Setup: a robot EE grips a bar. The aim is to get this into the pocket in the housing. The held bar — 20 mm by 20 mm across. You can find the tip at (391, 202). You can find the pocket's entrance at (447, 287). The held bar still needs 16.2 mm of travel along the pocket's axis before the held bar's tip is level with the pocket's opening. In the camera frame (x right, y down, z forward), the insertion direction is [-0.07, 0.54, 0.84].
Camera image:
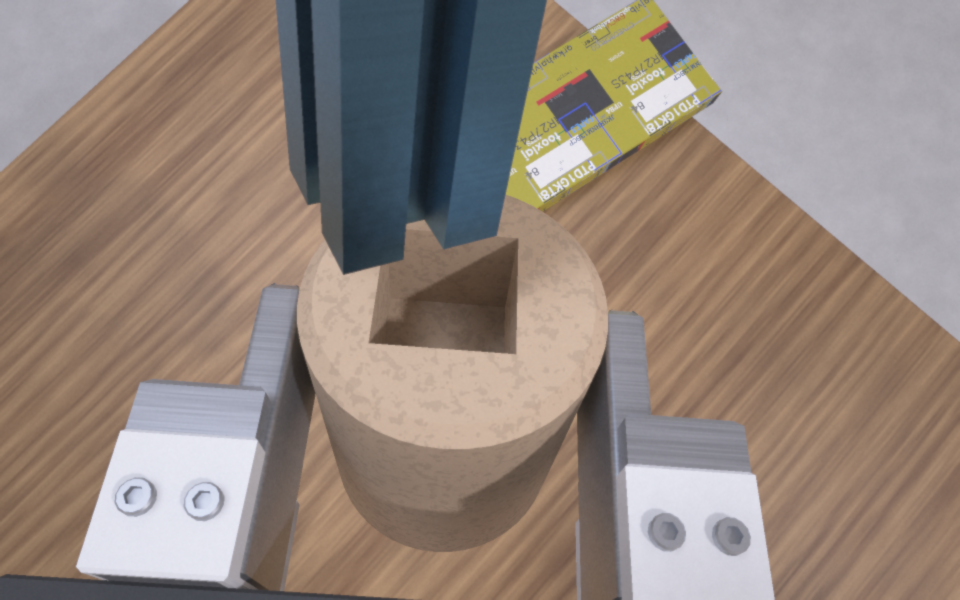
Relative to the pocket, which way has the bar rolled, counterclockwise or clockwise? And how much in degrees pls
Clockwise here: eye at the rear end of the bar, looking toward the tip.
Counterclockwise, 29°
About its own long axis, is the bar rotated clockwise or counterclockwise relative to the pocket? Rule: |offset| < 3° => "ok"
Counterclockwise
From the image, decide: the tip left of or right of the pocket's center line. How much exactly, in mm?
Left, 7.7 mm
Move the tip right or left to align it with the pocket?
Right
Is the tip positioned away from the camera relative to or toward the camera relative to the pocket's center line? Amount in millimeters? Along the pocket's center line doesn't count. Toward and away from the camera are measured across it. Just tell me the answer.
Away, 2.1 mm
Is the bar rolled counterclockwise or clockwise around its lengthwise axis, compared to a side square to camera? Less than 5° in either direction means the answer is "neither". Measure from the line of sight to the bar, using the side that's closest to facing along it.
Counterclockwise
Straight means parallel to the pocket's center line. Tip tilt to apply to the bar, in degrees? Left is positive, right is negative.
-4°
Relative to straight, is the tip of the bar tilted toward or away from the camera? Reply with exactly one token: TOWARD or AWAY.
TOWARD
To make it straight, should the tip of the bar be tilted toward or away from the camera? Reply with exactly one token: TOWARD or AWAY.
AWAY
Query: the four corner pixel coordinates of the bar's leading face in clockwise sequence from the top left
(289, 169), (430, 143), (496, 235), (343, 275)
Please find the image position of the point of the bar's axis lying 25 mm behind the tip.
(402, 10)
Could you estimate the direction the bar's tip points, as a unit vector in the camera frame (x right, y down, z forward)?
[-0.14, 0.66, 0.74]
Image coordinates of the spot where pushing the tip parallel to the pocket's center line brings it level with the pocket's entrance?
(395, 275)
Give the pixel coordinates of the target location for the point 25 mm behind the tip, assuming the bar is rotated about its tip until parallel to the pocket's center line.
(382, 30)
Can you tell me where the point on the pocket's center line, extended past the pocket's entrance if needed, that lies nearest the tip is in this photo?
(452, 215)
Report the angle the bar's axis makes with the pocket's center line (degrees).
10°
